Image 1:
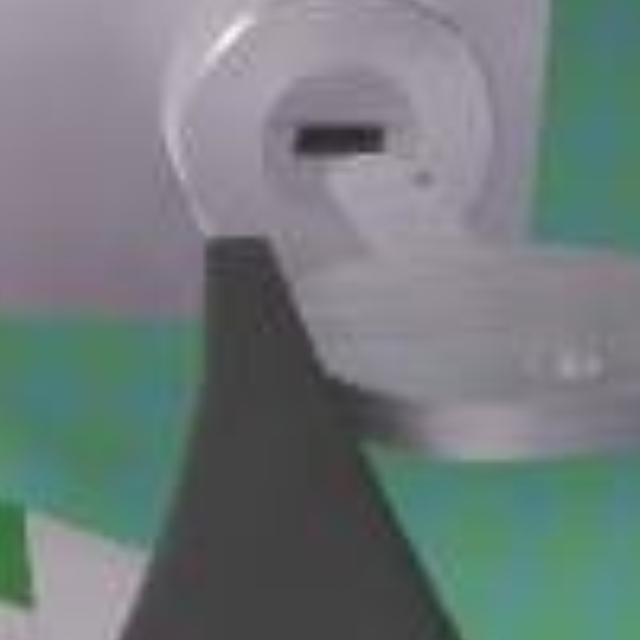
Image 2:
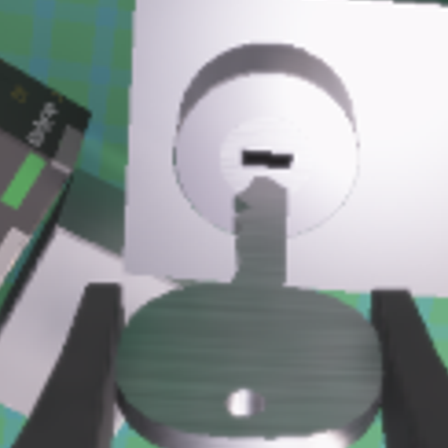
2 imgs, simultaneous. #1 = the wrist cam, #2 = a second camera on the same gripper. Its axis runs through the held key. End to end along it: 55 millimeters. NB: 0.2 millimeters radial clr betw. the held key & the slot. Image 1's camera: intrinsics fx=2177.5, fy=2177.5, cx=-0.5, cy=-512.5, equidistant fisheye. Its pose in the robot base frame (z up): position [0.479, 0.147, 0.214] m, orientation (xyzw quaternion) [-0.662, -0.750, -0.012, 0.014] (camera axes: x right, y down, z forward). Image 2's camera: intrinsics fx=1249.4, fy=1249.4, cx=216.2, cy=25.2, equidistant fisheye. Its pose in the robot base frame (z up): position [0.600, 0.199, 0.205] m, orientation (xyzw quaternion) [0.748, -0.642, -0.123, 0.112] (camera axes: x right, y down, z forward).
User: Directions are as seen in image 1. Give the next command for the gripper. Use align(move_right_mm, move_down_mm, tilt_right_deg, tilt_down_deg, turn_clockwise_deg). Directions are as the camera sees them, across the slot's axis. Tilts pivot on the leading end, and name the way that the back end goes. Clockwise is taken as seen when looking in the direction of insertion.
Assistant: align(-0.6, 0.1, -1, 2, 3)
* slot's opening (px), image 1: [340, 140]
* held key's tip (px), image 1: [366, 166]
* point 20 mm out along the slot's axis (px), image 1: [393, 220]
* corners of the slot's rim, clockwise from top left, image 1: [296, 125], [386, 125], [383, 155], [294, 155]
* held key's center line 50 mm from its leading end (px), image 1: [565, 397]
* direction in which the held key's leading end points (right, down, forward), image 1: [-0.06, 0.04, 1.00]
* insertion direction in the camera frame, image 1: [-0.04, 0.00, 1.00]
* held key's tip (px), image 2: [261, 184]
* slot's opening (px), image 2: [266, 159]
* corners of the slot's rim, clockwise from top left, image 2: [240, 148], [293, 153], [292, 169], [239, 165]
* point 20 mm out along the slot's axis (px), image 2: [266, 227]
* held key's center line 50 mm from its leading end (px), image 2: [245, 422]
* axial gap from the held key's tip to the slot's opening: 7 mm
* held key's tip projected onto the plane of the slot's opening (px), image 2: [262, 160]
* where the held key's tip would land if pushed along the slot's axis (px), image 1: [348, 138]
